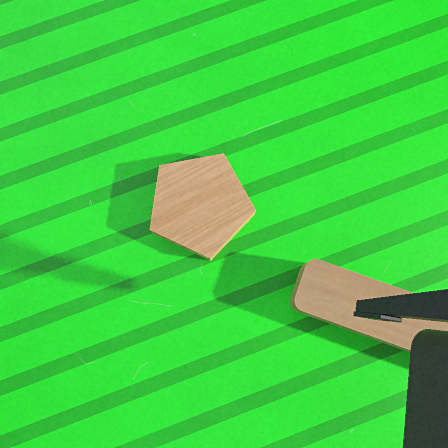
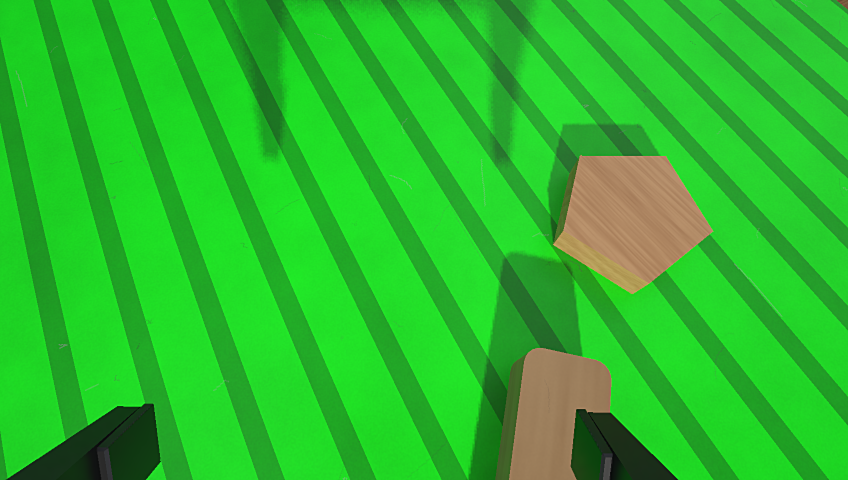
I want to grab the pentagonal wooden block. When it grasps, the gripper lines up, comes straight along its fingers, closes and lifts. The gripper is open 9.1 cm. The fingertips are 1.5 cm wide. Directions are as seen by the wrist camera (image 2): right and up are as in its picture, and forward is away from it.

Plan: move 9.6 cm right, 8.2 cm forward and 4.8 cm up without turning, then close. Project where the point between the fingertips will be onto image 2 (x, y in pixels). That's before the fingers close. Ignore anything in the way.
[630, 227]

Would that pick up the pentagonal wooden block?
Yes.

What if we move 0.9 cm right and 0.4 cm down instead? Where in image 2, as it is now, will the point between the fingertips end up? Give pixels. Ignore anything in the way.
[407, 453]

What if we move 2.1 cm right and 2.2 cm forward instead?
[456, 399]

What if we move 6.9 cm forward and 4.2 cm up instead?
[389, 242]
